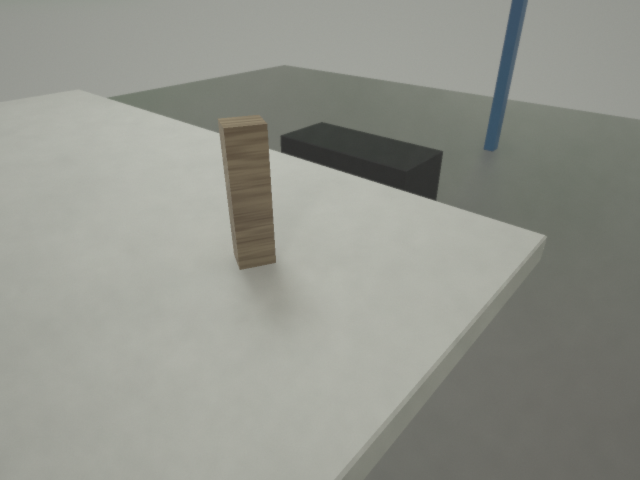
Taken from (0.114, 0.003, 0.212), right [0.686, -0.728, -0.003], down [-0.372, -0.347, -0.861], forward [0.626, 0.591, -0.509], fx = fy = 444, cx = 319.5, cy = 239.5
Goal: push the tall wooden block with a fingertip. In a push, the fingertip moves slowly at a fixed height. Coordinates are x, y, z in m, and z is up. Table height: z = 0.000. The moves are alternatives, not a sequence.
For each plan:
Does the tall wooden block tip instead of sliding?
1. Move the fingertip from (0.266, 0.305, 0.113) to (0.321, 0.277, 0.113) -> Yes.
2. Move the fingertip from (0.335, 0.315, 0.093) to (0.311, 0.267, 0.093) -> Yes.
